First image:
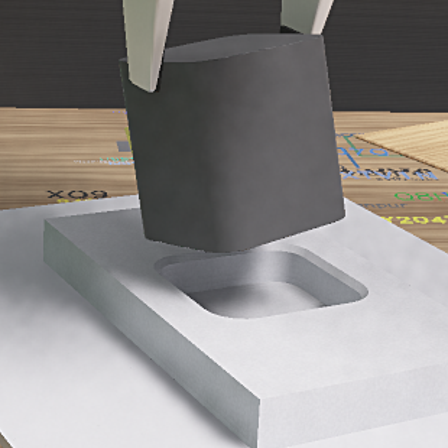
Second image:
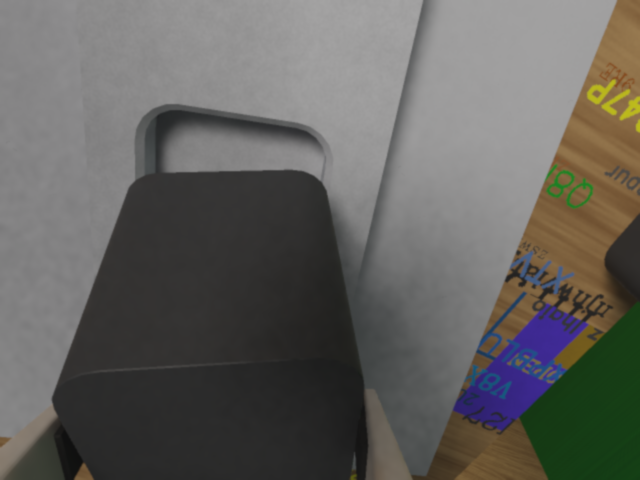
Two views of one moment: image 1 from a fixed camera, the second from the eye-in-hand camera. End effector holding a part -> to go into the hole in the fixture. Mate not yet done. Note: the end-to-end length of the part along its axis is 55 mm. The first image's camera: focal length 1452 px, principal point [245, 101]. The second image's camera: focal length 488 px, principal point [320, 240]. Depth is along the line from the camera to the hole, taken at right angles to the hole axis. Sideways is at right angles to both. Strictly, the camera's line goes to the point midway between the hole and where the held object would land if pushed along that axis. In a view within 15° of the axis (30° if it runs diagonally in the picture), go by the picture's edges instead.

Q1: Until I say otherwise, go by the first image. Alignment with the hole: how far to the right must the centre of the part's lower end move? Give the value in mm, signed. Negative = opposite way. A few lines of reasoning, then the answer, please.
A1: Leading end at [244, 226], hole at [259, 277]
Gap along the axis ≈ 15.1 mm
Pushed straight in, it lands at [241, 273]
Its miss has a component of 18.4 px to the left
Scale that way ≈ 3.3 px/mm
Offset = 18.4 / 3.3 = 5.6 mm
So: +5.6
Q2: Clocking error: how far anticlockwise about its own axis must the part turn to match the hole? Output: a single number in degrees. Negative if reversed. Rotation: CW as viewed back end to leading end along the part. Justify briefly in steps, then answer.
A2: Across its leading end, its midline runs from [177, 246] to [306, 207]
Matched to the hole, that would run from [172, 244] to [313, 208]
So it's rolled about 8° anticlockwise
So: -8
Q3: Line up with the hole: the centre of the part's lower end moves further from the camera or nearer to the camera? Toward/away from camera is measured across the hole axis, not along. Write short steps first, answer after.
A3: The first image: leading end at [244, 226], hole at [259, 277]
The second image: leading end at [234, 250], hole at [231, 206]
Let g be the gap along the axis, d the offset away from the first image's camera, and s the offset to the right in the first image
s ≈ -5.6 mm
In the first image it looks 15.2 mm out along the axis: 0.93 g + 0.36 d = 15.2
In the second image it looks 10.6 mm out along the axis: 0.44 g + 0.86 d - 0.27 s = 10.6
Solving: g = 15.3 mm, d = 2.7 mm
So: nearer
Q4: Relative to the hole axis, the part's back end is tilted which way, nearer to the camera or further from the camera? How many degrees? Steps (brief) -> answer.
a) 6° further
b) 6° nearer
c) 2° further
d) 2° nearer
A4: If it were straight, the part would be seen about 71° from end-on
It's seen about 77° from end-on
Its back end leans 77 - 71 = 6° further from the camera, so its leading end points nearer to the camera
So: a
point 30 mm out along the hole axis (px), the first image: [265, 183]
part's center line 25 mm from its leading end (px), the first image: [233, 145]
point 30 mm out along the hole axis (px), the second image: [212, 259]
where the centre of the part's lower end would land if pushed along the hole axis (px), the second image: [241, 224]
